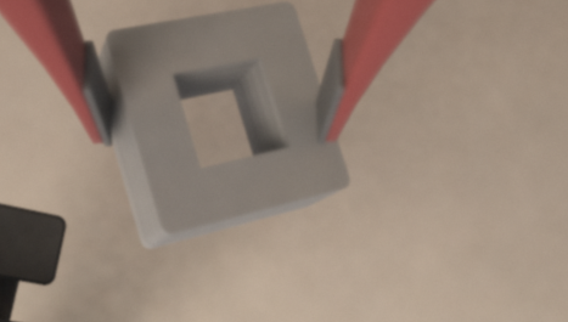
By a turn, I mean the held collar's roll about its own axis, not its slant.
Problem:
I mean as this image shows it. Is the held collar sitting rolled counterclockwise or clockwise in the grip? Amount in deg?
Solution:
17 deg counterclockwise
